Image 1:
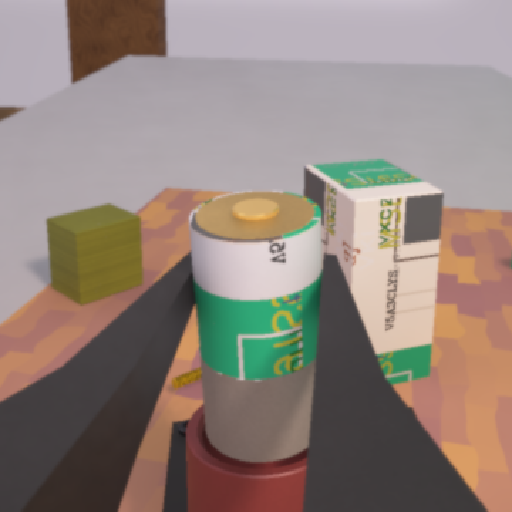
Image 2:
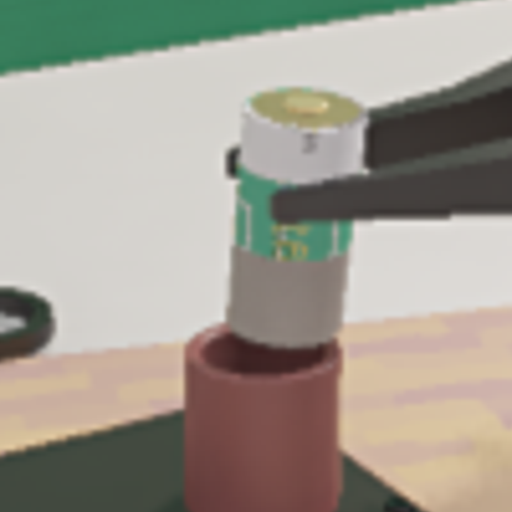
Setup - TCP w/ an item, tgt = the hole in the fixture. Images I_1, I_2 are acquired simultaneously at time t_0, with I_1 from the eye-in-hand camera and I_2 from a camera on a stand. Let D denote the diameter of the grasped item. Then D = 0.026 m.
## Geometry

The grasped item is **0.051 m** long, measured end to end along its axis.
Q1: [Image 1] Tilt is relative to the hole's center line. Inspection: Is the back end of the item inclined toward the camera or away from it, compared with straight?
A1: The back end is inclined 4° toward the camera.
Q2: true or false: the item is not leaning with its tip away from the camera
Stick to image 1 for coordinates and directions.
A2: false
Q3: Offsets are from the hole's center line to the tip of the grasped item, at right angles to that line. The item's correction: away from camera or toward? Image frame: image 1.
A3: Away from the camera.
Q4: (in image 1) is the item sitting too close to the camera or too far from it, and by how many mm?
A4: too close to the camera, 5.4 mm
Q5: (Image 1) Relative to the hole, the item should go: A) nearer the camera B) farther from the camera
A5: B
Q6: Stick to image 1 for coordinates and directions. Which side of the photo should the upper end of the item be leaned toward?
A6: The right.
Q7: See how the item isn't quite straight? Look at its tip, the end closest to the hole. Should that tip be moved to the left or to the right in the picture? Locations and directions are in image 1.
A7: Left
